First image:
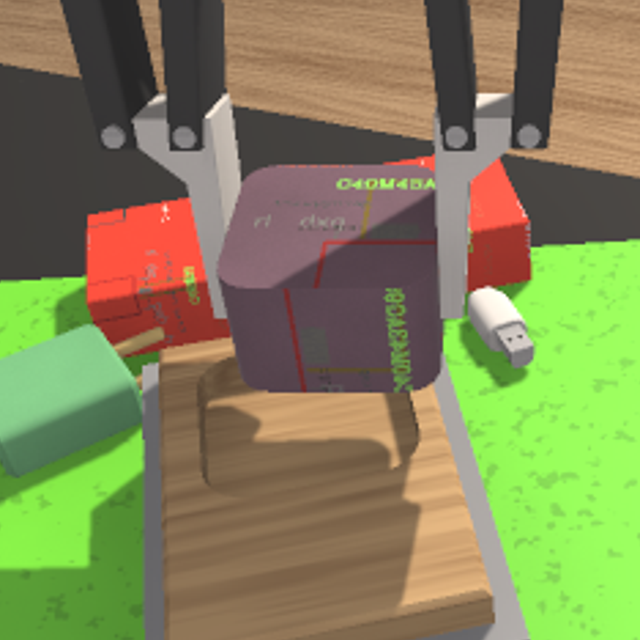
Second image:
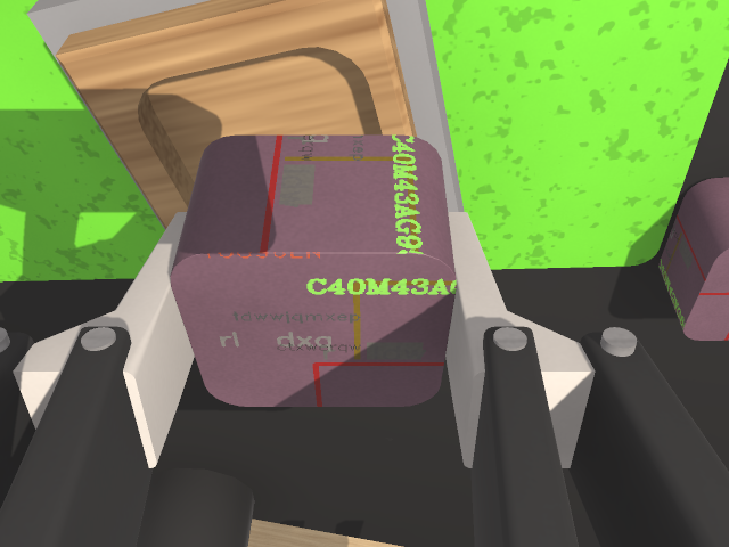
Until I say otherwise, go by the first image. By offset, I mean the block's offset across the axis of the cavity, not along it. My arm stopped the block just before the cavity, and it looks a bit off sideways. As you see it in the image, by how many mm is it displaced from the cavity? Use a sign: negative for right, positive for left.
-14.1 mm
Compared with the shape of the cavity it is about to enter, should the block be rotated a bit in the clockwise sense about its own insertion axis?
No
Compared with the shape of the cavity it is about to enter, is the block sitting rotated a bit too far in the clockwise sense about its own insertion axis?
Yes
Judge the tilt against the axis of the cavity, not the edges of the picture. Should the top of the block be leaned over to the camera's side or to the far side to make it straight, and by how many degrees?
To the far side, 2.0 degrees.
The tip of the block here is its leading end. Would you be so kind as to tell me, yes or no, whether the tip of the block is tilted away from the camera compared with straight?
Yes
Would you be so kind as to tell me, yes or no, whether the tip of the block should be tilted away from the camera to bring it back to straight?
No
